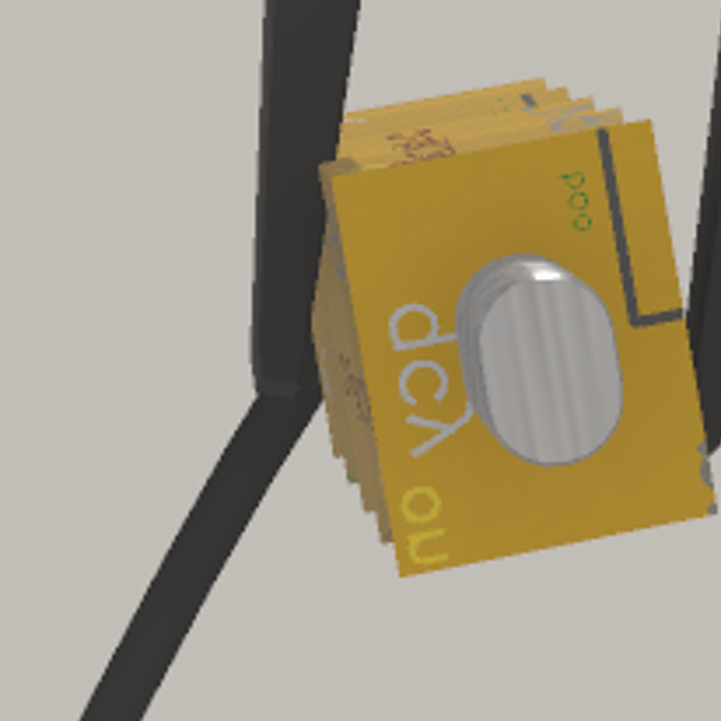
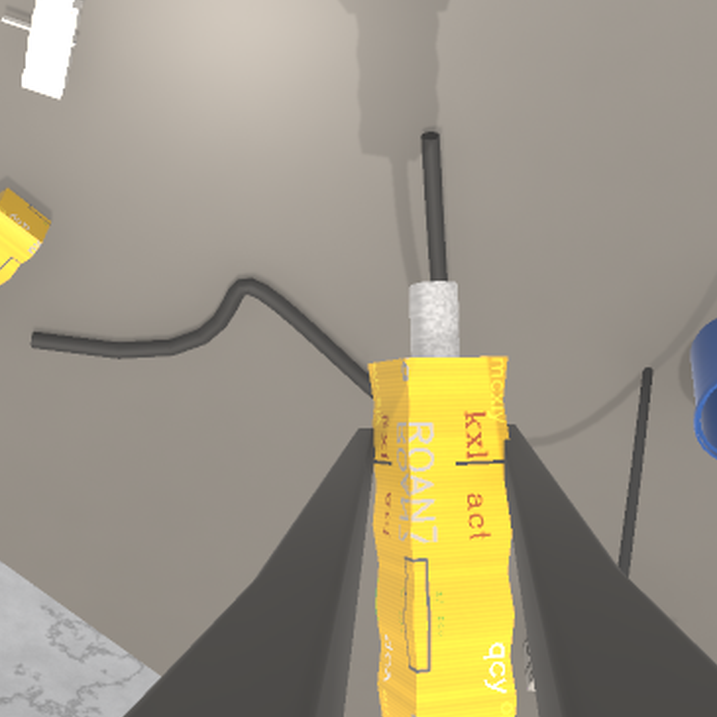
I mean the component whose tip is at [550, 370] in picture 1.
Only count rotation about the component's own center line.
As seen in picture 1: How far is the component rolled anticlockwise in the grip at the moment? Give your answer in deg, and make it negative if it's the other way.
19
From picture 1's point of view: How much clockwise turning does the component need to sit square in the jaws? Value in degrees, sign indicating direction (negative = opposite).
19
